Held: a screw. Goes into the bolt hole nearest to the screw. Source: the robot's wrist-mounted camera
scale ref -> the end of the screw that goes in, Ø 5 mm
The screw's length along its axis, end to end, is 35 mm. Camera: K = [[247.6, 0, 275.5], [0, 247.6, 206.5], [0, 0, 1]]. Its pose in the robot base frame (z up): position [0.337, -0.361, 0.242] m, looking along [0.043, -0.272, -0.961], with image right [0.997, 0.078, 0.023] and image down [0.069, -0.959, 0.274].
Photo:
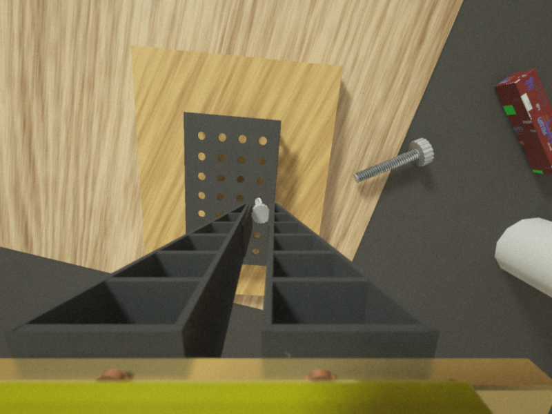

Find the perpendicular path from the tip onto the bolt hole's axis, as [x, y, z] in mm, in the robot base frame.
[0.0, -3.5, 0.0]
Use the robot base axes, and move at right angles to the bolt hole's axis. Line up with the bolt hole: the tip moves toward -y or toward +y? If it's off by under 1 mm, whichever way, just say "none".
-y
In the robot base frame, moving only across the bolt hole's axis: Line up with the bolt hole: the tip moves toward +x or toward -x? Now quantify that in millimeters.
0.0 mm
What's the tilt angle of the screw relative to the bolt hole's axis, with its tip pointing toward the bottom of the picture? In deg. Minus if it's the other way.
0
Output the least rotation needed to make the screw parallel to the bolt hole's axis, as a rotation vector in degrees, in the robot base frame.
[1, -5, 0]
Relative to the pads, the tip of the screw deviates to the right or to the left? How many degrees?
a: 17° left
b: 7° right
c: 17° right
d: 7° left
d
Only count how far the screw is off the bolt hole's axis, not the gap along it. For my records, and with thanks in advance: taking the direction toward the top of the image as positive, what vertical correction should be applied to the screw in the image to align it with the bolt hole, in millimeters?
-3.5 mm
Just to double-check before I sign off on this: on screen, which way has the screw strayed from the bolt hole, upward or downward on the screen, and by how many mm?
Upward, 3.5 mm
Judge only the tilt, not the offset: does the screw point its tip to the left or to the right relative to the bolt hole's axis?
left
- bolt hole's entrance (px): [258, 199]
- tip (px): [258, 200]
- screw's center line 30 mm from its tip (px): [260, 212]
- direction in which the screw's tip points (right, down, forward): [-0.12, -0.27, 0.96]
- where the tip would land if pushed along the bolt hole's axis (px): [259, 195]
